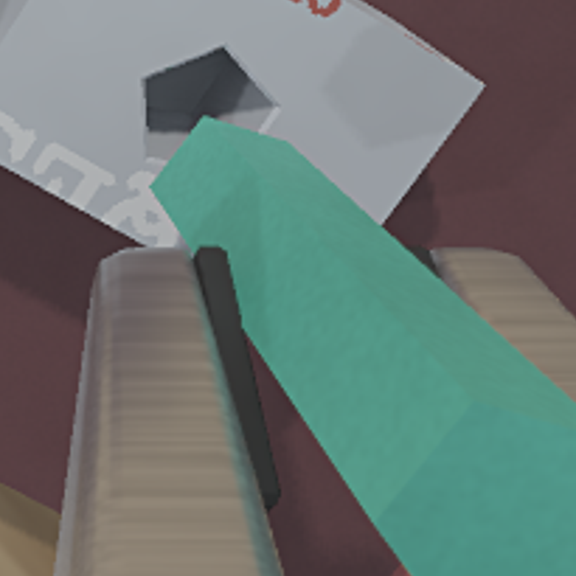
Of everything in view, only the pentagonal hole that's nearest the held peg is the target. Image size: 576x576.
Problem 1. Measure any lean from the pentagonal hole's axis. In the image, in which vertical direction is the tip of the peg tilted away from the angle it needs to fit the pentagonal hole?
Down
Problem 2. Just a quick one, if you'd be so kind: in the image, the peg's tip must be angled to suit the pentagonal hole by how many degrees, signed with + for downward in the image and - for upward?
-4°
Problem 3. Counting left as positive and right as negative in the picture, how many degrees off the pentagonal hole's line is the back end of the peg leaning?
-2°
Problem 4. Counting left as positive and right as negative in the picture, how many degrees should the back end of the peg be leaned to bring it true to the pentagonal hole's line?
2°
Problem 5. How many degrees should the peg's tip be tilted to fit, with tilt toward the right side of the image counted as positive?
2°
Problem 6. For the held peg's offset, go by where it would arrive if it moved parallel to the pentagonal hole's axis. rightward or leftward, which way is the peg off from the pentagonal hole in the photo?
leftward
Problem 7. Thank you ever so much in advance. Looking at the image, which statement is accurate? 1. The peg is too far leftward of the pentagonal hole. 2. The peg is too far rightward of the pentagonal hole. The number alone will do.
1
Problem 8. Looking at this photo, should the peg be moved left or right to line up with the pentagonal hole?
It should be moved right.
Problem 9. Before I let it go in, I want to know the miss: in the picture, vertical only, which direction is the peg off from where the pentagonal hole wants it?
Down
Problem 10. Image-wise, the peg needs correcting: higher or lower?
Higher
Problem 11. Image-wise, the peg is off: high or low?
Low
